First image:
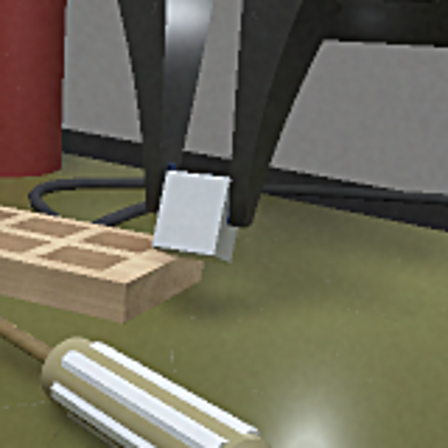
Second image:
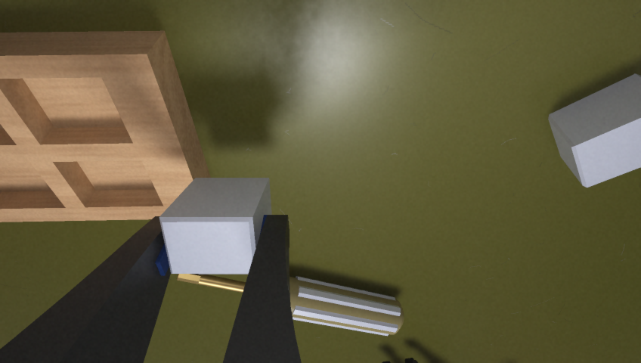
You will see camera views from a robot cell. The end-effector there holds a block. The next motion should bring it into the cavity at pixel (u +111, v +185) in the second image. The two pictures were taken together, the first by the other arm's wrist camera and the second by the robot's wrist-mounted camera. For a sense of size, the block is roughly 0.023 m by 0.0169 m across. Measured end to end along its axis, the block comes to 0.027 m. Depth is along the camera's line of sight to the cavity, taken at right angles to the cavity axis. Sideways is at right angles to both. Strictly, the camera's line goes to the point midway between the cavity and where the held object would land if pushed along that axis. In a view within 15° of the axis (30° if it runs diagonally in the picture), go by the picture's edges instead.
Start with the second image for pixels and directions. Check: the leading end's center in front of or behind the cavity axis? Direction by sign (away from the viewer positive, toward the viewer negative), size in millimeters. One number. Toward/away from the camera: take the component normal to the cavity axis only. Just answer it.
-21

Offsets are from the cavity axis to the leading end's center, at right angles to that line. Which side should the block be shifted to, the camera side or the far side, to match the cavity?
The far side, 21 mm.

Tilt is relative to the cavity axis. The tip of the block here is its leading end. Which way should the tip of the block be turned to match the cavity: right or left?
Left

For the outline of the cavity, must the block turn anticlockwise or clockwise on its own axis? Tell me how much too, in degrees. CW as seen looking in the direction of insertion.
0°

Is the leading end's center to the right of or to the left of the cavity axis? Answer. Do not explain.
right

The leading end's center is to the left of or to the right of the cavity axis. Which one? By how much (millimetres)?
right, 37 mm

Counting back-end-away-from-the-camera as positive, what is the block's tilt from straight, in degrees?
-18 degrees

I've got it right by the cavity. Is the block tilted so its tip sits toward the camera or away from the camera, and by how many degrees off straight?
Tip away from the camera, 18°
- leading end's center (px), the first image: x=191, y=256
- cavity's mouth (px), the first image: x=84, y=257
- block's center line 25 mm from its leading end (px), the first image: x=205, y=185
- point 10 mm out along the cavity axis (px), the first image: x=85, y=230
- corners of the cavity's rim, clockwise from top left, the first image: x=36, y=257, x=68, y=244, x=131, y=257, x=101, y=271
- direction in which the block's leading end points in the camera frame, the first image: [-0.20, 0.98, 0.03]
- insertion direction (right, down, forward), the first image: [-0.05, 0.92, 0.38]
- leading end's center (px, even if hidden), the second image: x=235, y=200
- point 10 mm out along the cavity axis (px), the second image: x=98, y=207
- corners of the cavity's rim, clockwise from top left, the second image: x=52, y=161, x=141, y=160, x=163, y=206, x=85, y=207
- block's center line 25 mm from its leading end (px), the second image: x=211, y=243
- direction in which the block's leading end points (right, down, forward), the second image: [0.01, -0.38, 0.92]
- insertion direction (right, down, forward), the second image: [-0.02, -0.70, 0.72]
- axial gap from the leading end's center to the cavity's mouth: 8 mm
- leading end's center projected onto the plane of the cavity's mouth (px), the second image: x=239, y=183
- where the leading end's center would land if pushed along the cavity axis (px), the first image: x=189, y=279

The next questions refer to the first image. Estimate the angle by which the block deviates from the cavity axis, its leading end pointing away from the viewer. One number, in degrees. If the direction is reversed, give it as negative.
-20
